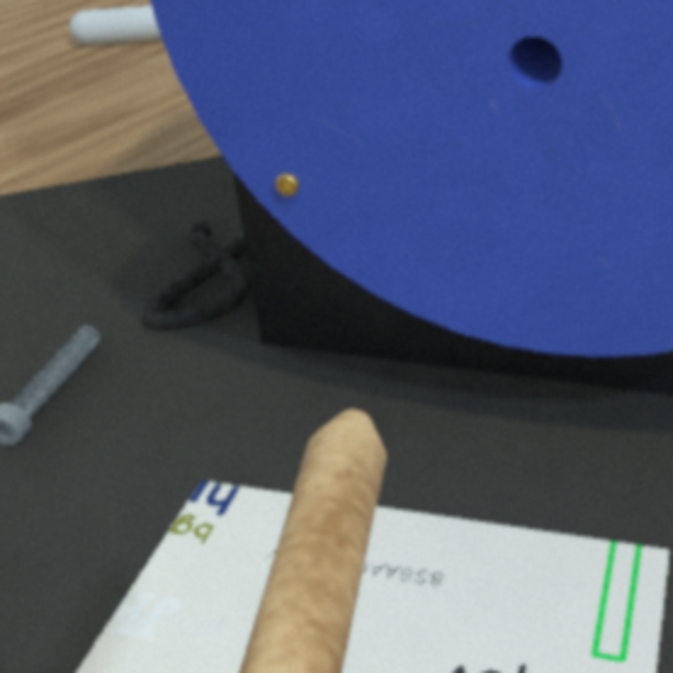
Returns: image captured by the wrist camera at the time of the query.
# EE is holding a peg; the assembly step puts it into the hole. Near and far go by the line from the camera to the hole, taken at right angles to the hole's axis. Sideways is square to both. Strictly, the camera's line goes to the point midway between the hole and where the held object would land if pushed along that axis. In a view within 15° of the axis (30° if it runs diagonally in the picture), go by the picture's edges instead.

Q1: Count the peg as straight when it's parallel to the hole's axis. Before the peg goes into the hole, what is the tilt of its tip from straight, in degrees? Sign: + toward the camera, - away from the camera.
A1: -5°
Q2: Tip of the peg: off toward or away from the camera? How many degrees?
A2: Away, 5°
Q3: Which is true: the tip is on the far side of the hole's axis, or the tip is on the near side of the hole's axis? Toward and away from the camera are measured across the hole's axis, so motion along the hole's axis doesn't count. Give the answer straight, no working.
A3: far side
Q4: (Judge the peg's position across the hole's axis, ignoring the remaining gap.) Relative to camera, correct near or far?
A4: Near
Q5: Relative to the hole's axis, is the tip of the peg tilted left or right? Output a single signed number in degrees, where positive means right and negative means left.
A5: -9
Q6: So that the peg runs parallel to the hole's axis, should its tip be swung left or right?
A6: right
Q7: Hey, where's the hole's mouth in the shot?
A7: (534, 62)
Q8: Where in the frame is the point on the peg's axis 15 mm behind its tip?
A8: (322, 550)
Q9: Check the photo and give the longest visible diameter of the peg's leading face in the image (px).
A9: 36
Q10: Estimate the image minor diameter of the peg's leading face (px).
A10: 27
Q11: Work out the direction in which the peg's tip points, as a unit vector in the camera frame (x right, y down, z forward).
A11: [0.02, -0.50, 0.87]
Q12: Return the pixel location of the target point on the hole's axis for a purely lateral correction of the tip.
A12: (352, 404)
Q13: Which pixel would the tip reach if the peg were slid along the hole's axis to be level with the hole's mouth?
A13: (534, 75)
